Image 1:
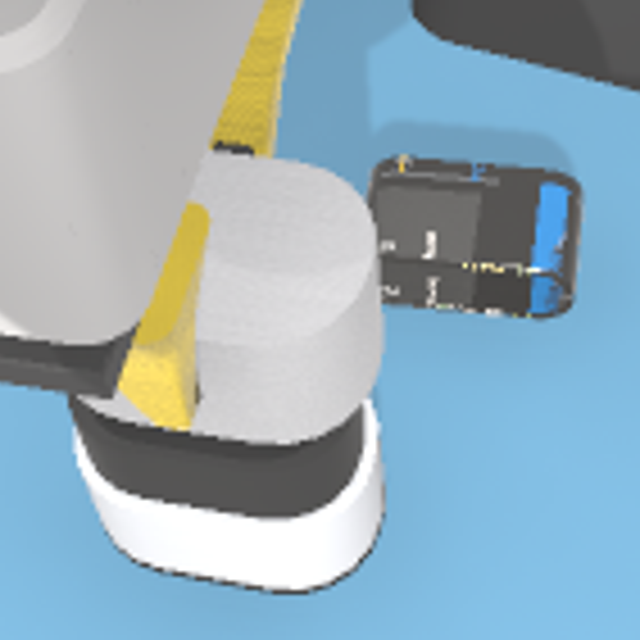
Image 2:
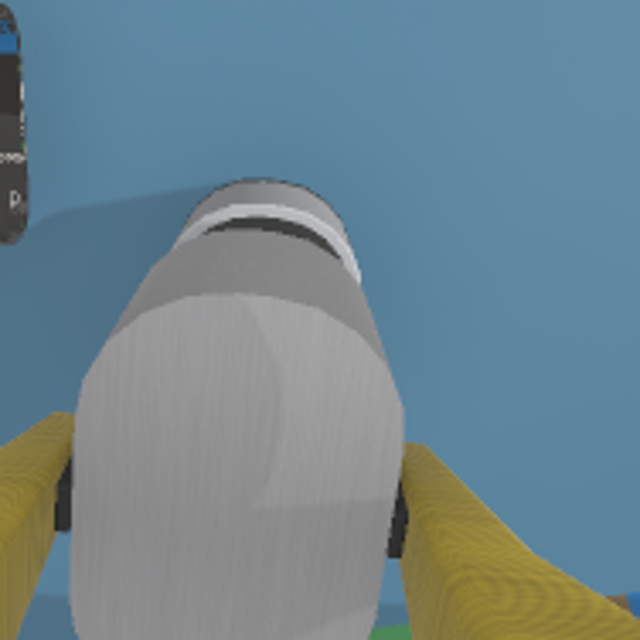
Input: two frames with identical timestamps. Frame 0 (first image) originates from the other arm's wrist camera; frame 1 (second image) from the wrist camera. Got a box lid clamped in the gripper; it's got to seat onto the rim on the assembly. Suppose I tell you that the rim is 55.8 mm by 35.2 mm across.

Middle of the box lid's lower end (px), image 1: (219, 342)
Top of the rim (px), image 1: (211, 380)
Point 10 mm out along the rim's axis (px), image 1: (203, 350)
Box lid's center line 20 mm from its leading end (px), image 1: (204, 275)
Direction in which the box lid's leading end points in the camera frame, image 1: [-0.04, 0.56, 0.83]
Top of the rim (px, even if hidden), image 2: (252, 392)
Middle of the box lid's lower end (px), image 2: (244, 407)
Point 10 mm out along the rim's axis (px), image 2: (250, 420)
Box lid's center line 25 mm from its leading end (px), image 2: (234, 500)
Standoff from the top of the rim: 11 mm
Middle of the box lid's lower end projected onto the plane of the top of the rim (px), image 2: (247, 376)
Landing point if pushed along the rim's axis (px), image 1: (227, 377)
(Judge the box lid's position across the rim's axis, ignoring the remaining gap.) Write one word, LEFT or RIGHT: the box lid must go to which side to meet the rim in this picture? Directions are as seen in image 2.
RIGHT
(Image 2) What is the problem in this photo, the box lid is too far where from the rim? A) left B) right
A
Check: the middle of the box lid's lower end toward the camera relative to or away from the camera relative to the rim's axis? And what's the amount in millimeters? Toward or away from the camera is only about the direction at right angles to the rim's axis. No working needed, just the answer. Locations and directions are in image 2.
Toward, 3 mm
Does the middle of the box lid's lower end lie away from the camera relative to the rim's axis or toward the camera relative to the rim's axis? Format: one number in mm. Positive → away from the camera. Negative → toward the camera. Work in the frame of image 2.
-3
